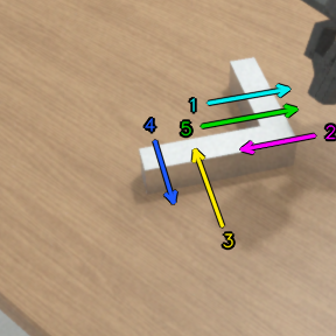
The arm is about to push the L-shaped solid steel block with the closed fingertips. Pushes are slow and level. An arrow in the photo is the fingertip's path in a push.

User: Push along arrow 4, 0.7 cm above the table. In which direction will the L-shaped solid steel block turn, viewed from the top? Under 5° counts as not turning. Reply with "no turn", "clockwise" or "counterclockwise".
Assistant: counterclockwise
